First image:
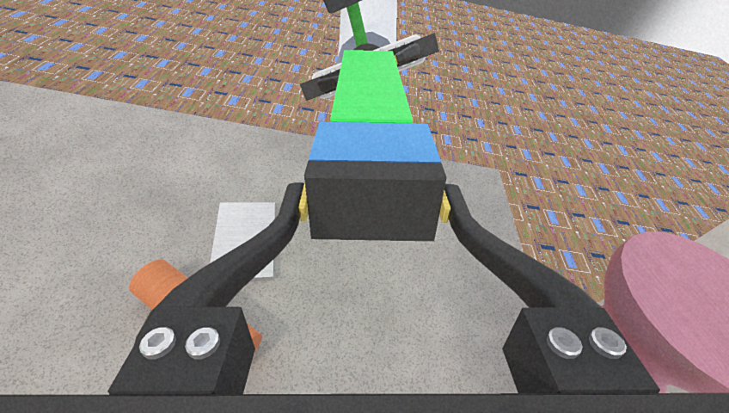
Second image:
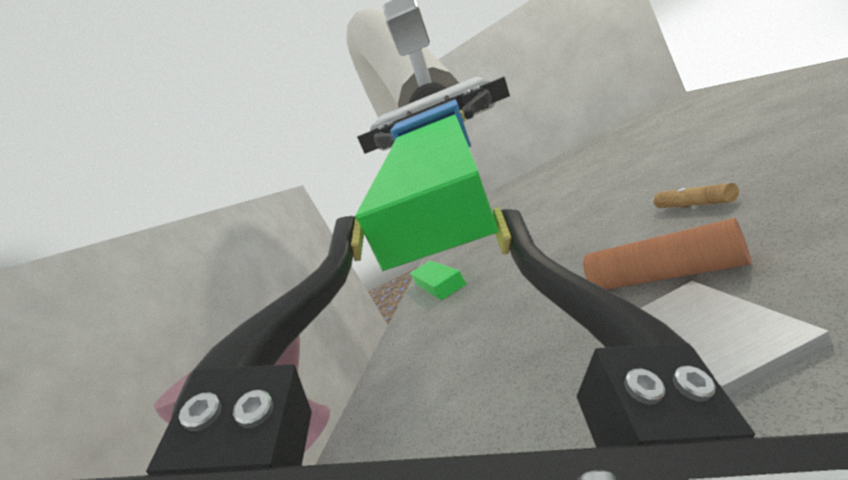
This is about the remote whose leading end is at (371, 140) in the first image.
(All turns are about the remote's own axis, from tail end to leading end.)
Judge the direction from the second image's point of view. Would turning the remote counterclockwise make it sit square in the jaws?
no
